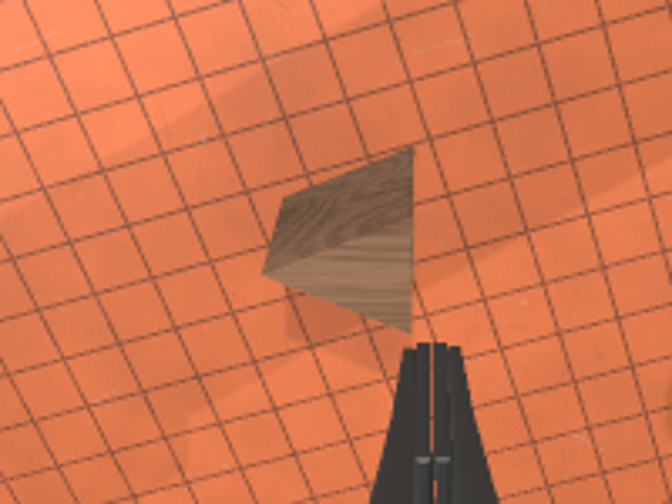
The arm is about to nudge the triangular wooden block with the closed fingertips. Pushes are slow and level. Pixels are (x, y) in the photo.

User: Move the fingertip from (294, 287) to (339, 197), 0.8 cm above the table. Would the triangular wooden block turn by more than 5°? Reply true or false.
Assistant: true
